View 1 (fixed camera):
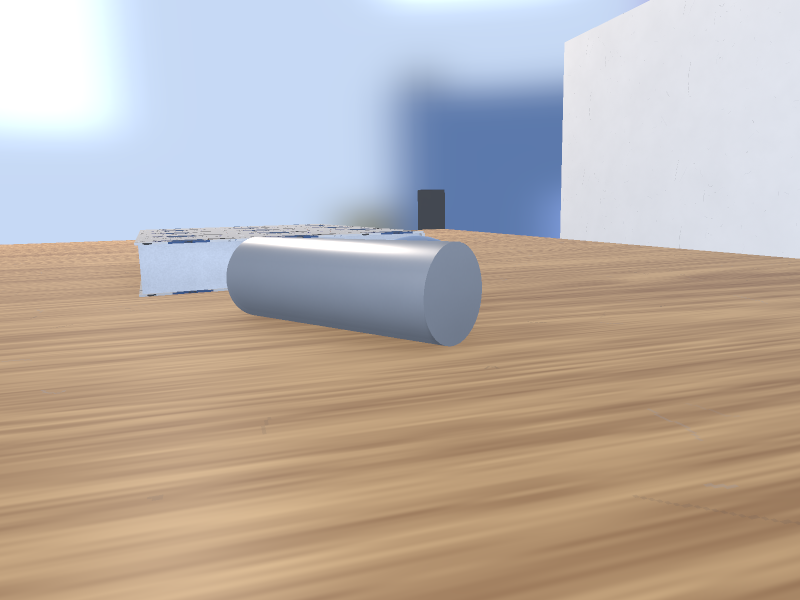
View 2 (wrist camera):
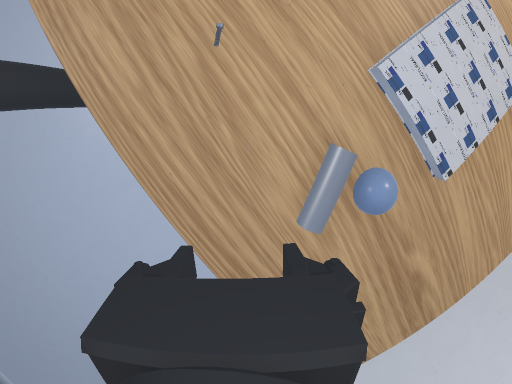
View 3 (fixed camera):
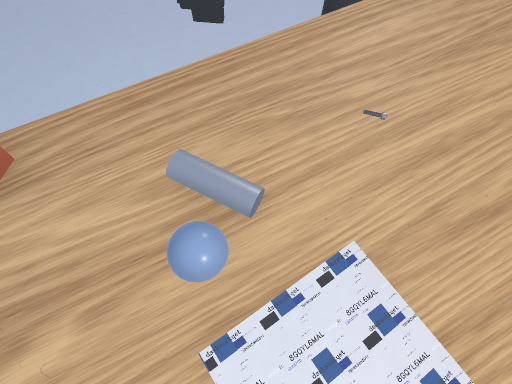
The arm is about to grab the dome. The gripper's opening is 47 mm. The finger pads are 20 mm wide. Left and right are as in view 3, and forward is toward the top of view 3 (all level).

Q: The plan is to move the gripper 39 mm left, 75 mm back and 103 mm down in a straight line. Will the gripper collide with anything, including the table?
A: No.
